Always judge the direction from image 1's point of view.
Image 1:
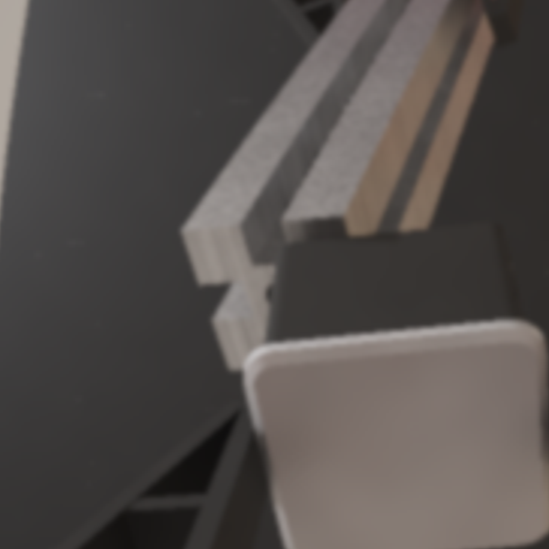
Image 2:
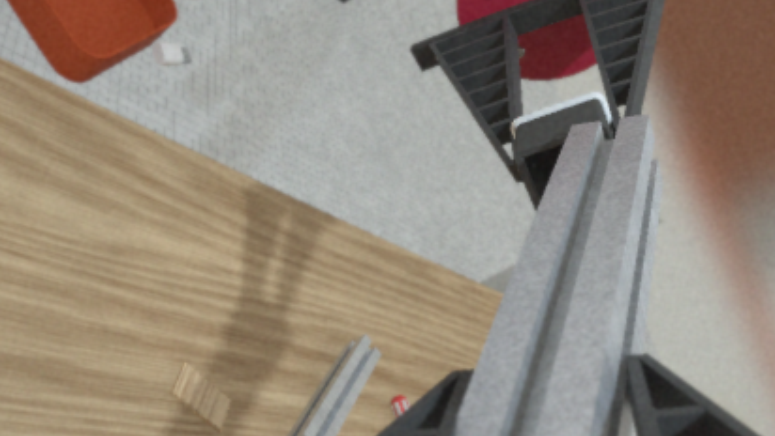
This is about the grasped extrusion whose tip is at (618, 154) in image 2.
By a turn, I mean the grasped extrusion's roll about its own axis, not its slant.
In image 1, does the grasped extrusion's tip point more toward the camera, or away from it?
toward
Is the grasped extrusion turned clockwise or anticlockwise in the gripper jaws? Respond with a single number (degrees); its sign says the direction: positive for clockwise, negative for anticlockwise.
9
